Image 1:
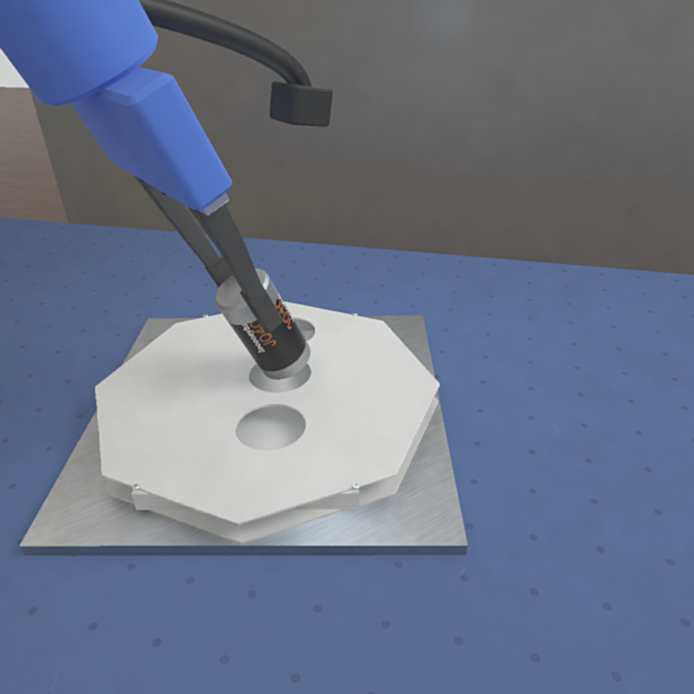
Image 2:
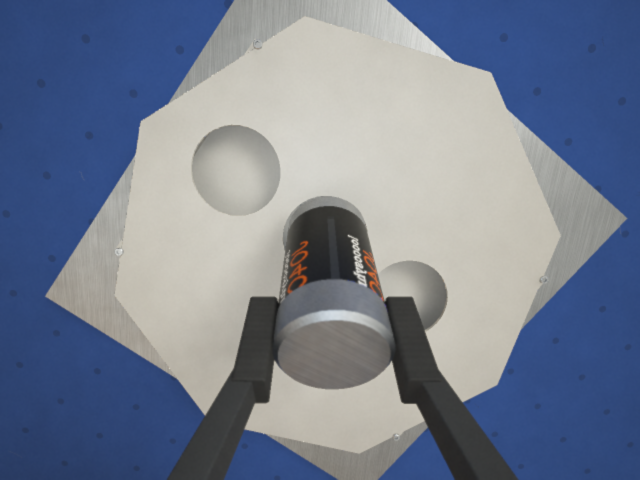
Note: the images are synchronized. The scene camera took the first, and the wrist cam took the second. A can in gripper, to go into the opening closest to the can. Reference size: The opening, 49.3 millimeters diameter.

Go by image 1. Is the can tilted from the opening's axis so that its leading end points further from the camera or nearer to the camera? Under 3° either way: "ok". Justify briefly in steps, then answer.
Leading end at (287, 360)
20 mm back along its center line: (276, 343)
If it were straight, that would be at (285, 338)
The difference has a component of 2.3 px nearer to the camera
At about 0.7 px/mm, that's 2.3 / 0.7 = 3.3 mm
Its rear end leans asin(3.3 / 20) = 9° that way, so its leading end points further from the camera
So: Further
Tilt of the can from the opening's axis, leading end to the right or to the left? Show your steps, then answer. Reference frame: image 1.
Leading end at (287, 360)
20 mm back along its center line: (276, 343)
If it were straight, that would be at (285, 338)
The difference has a component of 9.1 px to the left
At about 1.32 px/mm, that's 9.1 / 1.32 = 6.9 mm
Its rear end leans asin(6.9 / 20) = 20° that way, so its leading end points to the right
So: Right
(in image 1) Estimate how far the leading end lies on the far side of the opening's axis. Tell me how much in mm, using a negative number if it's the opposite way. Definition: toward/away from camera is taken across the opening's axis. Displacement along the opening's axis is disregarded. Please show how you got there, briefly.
Image 1: leading end at (287, 360), opening at (280, 373)
Image 2: leading end at (326, 229), opening at (325, 238)
Let g be the gap along the axis, d the offset away from image 1's camera, and s the offset to the right in image 1
s ≈ 6.5 mm
In image 1 it looks 9.7 mm out along the axis: 0.81 g + 0.58 d = 9.7
In image 2 it looks -4.8 mm out along the axis: 0.21 g - 0.68 d - 0.7 s = -4.8
Solving: g = 9.6 mm, d = 3.3 mm
So: 3.3
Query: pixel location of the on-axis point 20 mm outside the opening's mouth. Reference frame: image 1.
(277, 352)
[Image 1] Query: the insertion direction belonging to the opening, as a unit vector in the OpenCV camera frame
[0.02, 0.84, 0.55]
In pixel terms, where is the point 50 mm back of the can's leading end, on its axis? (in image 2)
(330, 294)
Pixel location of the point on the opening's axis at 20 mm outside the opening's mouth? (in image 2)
(327, 246)
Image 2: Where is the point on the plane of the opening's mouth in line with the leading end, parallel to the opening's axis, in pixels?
(325, 226)
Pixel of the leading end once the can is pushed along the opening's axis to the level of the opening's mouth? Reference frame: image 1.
(288, 370)
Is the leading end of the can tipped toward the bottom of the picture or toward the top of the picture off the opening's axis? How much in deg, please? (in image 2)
Up, 23°
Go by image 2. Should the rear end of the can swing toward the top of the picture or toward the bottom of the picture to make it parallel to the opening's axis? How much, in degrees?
Up, 23°
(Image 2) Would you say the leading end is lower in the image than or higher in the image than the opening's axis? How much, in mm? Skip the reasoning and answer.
Higher, 7.3 mm
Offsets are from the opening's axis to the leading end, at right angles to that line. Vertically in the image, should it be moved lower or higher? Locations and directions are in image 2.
Lower
